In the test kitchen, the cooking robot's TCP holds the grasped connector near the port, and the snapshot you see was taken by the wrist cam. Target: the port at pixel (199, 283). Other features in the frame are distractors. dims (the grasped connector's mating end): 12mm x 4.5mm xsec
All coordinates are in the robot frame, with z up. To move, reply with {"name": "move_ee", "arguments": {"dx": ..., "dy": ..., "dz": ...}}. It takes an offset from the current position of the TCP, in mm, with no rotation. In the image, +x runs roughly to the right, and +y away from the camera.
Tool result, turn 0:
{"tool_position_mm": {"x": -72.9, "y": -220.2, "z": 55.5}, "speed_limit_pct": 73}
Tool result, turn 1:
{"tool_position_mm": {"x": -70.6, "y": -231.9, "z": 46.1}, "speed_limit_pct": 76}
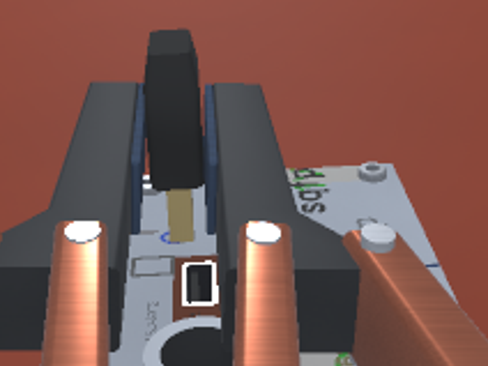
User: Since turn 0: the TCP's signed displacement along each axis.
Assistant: {"x": 2.3, "y": -11.7, "z": -9.4}
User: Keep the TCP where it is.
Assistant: {"name": "move_ee", "arguments": {"dx": 0.0, "dy": 0.0, "dz": 0.0}}
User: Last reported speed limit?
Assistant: 76%
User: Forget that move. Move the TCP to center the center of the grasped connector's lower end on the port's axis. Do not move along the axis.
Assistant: {"name": "move_ee", "arguments": {"dx": 2.8, "dy": -7.2, "dz": 0.0}}
